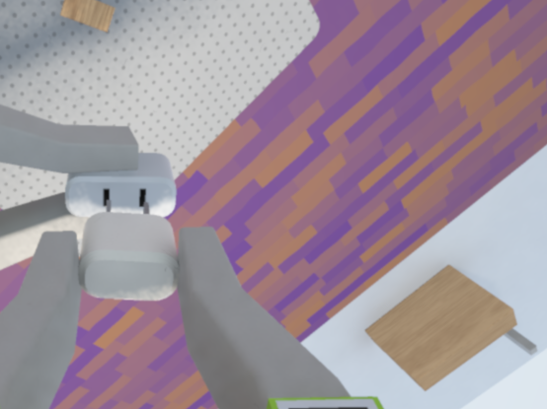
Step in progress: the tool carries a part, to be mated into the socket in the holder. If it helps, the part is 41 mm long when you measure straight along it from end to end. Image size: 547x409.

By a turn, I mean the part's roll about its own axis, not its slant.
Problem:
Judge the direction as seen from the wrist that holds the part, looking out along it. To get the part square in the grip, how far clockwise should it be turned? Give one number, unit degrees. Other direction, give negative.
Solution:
-5
